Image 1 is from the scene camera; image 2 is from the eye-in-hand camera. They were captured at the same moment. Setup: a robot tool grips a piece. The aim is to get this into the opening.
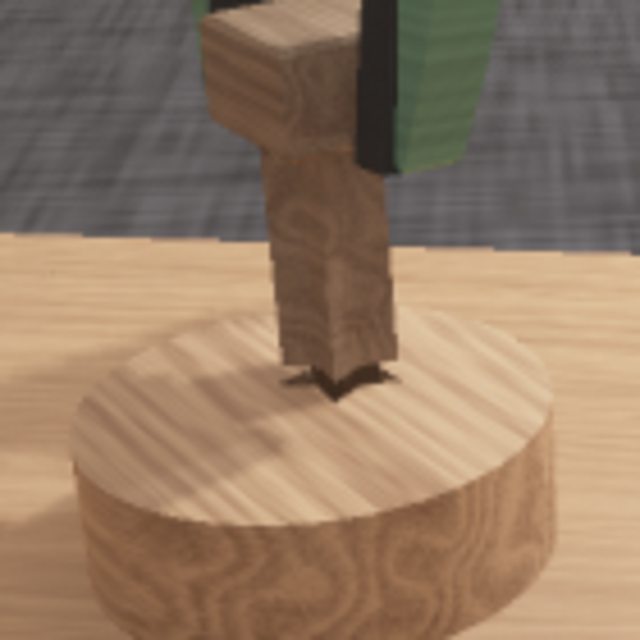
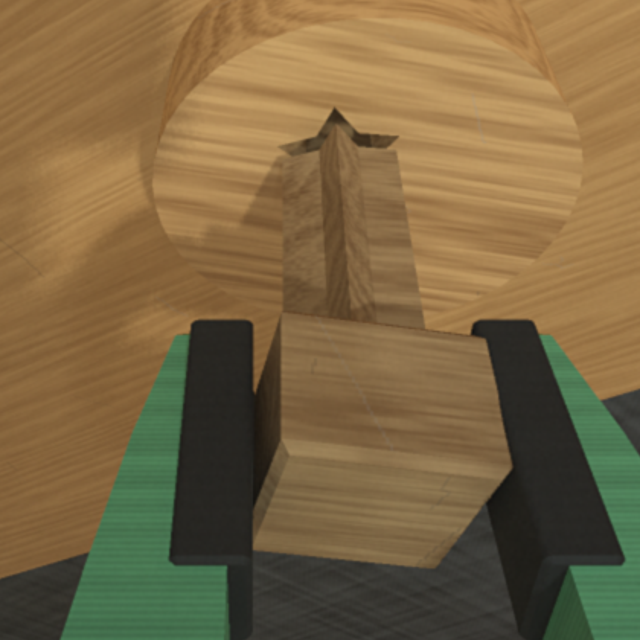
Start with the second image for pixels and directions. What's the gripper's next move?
It's lined up and straight, so slide it straight in.

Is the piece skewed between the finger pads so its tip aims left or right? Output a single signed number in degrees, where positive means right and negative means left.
1
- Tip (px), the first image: [342, 354]
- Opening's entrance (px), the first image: [342, 373]
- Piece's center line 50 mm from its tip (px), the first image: [312, 27]
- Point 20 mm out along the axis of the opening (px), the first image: [330, 248]
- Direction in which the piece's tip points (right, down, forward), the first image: [-0.01, 0.91, 0.40]
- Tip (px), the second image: [340, 167]
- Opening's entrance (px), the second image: [339, 155]
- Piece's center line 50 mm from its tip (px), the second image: [367, 502]
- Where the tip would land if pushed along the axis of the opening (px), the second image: [339, 154]
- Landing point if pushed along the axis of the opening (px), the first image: [344, 372]
